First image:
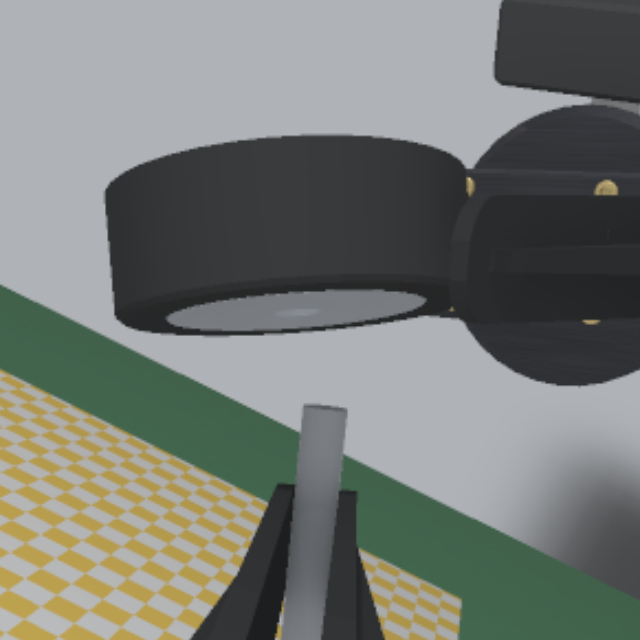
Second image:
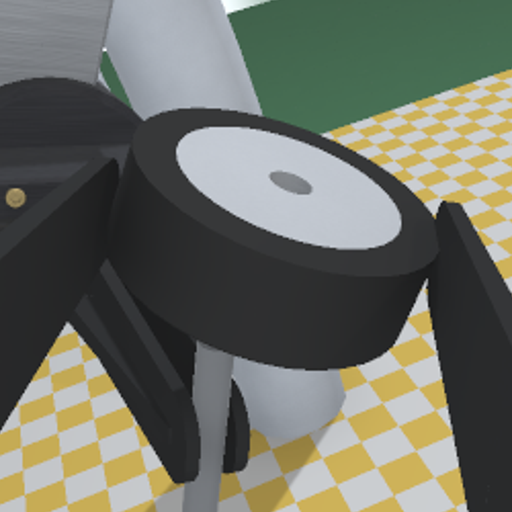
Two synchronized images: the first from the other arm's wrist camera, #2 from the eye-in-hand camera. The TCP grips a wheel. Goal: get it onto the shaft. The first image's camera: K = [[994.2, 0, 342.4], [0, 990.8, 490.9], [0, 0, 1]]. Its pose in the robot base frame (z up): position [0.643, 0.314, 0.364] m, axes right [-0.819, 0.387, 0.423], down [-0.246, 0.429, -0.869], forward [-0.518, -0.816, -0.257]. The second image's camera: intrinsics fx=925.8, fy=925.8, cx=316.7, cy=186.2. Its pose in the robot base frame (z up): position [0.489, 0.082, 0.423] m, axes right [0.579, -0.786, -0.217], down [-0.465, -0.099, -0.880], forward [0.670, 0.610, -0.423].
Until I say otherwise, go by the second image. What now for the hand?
Swing the wheel's tail end 13 degrees to the left and 3 degrees further from the camera, pivoting on its leading end. Move the wheel 5.5 mm to the left and 1.2 mm nearer to the camera. Then guide it straight on.

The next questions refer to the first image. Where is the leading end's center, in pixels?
(296,312)

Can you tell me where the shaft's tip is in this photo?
(325,407)

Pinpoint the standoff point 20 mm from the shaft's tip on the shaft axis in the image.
(339,268)

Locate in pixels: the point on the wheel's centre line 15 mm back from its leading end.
(288,208)

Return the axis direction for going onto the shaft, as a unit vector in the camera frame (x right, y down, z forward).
[-0.10, 0.98, 0.18]

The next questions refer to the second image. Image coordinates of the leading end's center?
(256,272)

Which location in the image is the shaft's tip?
(216,340)

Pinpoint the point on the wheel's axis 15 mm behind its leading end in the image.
(286,195)

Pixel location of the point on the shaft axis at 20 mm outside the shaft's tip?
(226,235)

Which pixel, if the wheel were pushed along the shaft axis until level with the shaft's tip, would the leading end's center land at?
(249,340)

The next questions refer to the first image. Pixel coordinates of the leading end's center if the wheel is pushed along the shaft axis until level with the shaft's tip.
(288,402)

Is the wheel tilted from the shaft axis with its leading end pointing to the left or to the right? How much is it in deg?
Right, 10 degrees
